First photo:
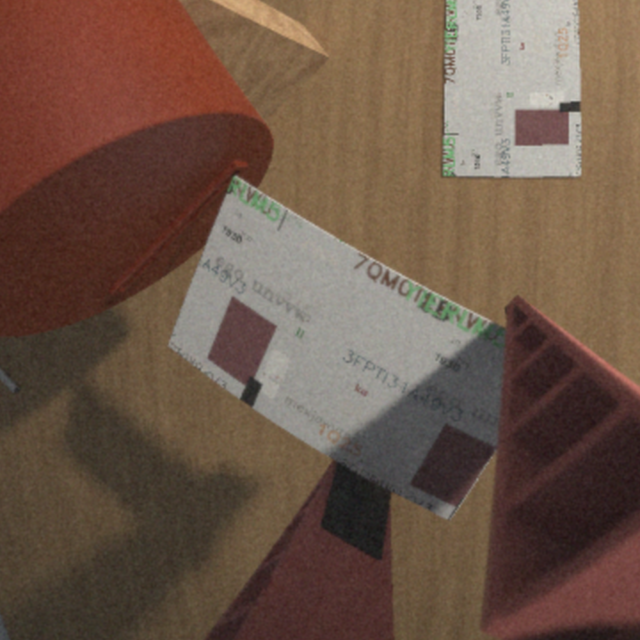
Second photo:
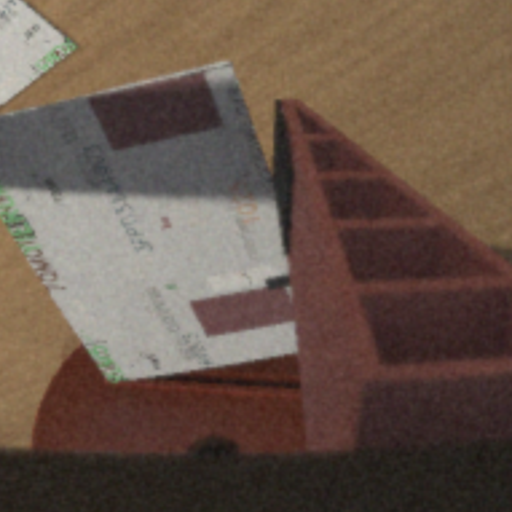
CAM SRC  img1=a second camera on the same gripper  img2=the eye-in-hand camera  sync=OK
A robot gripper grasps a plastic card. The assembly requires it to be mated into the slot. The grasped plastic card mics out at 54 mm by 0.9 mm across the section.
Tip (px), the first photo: (198, 265)
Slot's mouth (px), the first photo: (174, 235)
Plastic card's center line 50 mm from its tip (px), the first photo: (362, 373)
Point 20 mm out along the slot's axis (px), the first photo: (216, 296)
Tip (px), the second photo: (217, 365)
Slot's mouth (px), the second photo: (225, 380)
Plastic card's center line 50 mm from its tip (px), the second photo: (147, 230)
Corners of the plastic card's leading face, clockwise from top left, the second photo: (115, 379), (324, 344), (324, 347), (115, 382)
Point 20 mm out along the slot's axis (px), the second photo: (234, 335)
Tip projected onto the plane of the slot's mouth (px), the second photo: (213, 390)
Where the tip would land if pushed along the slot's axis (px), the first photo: (173, 229)
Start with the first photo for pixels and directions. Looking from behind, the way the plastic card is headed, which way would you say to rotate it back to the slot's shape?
Clockwise.
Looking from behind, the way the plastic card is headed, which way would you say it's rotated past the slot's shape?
Counterclockwise.
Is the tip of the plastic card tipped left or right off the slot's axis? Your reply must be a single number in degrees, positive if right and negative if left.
-18
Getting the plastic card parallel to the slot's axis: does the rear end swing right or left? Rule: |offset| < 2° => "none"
Left
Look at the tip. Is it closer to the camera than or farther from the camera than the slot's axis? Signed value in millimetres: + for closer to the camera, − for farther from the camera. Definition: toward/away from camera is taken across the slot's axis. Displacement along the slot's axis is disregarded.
4
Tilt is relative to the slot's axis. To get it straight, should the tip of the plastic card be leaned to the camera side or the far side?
Lean it 12° to the camera side.
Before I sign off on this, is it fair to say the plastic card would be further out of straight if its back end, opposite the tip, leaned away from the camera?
No
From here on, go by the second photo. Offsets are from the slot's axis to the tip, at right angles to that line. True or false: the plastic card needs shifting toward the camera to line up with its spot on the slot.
False
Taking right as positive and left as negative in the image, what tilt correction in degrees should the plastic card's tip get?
-21°
